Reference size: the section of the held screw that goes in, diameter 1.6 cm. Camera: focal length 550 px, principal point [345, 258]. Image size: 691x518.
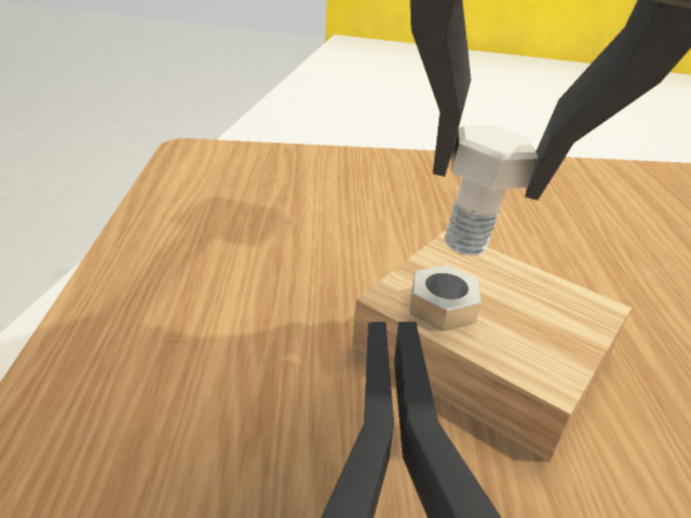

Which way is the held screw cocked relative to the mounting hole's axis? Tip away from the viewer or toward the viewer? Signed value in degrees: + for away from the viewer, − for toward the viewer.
-2
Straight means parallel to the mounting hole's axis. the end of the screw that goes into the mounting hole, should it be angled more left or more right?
right
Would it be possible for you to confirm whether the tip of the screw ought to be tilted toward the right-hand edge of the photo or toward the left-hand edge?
It ought to be tilted toward the right-hand edge.
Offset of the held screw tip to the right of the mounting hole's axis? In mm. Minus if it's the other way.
3.3
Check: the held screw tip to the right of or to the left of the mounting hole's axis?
right
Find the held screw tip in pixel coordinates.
[464, 244]
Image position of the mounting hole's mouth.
[446, 285]
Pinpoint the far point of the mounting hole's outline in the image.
[449, 273]
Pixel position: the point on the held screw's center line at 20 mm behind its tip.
[480, 196]
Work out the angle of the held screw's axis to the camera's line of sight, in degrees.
60
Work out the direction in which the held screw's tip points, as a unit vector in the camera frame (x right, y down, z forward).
[-0.14, 0.82, 0.56]
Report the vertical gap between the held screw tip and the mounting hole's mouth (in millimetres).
20.1
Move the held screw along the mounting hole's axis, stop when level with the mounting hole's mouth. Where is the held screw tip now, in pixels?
[455, 288]
